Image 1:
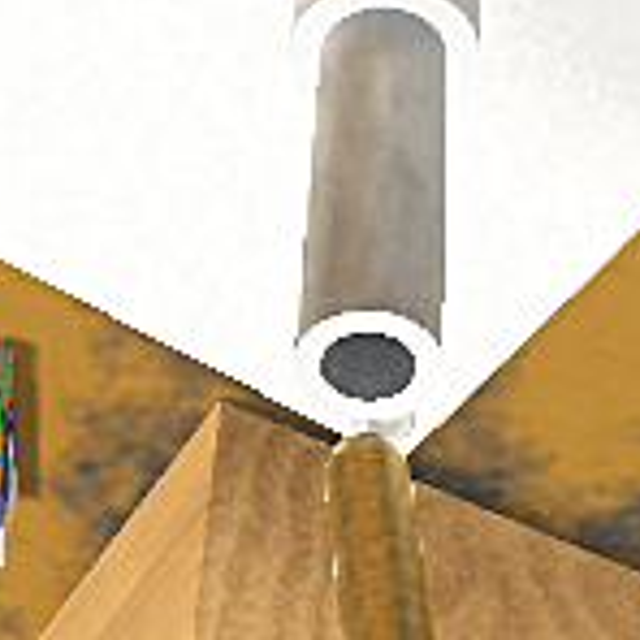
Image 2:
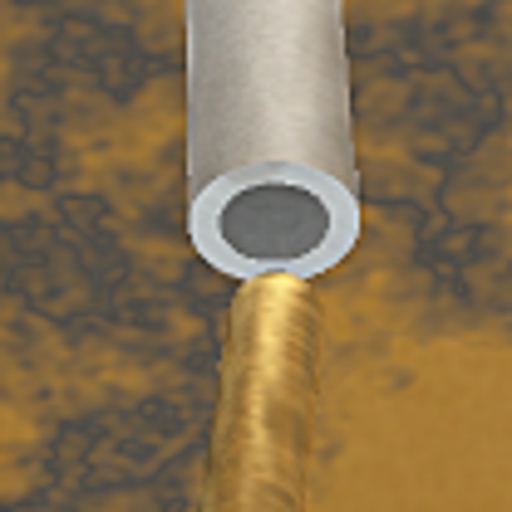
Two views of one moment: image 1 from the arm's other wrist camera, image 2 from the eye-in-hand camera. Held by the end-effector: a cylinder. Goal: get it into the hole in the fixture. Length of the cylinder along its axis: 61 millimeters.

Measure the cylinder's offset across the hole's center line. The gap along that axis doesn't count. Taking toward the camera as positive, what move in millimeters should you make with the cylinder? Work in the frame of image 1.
1 mm

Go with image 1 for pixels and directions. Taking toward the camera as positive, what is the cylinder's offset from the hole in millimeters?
-1 mm

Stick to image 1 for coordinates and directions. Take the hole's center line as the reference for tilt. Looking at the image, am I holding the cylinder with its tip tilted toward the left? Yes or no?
Yes

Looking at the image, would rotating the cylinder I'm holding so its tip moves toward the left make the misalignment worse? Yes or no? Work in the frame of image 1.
Yes

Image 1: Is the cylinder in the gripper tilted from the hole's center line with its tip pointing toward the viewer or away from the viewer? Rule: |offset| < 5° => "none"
none

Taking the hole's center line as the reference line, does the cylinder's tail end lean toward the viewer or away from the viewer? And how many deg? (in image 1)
Toward, 1°
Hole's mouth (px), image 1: (368, 366)
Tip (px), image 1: (361, 444)
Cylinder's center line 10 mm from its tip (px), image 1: (384, 608)
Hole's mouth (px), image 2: (274, 222)
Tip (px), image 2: (282, 284)
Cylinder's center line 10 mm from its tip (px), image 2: (256, 470)
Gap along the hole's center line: 4 mm
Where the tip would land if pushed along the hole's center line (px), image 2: (278, 209)
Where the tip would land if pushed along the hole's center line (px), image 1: (365, 378)
